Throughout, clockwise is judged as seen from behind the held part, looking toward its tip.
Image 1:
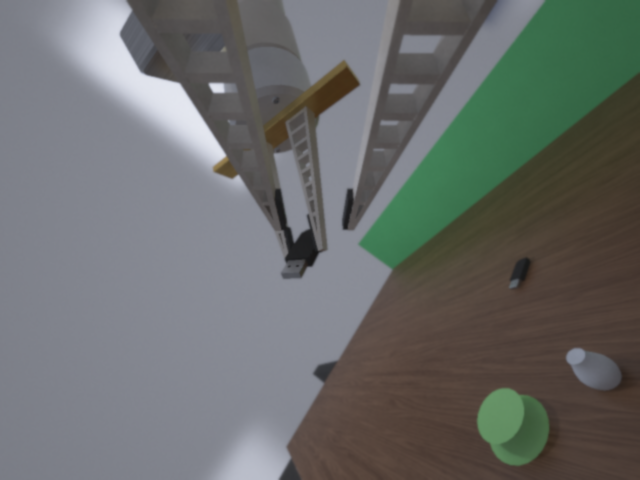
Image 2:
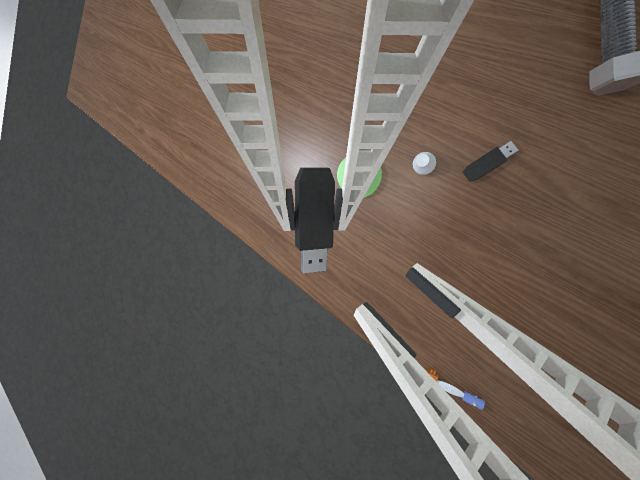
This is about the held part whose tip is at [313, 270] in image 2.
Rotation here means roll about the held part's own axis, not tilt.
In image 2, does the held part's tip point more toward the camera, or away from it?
away

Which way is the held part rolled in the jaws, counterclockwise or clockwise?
counterclockwise
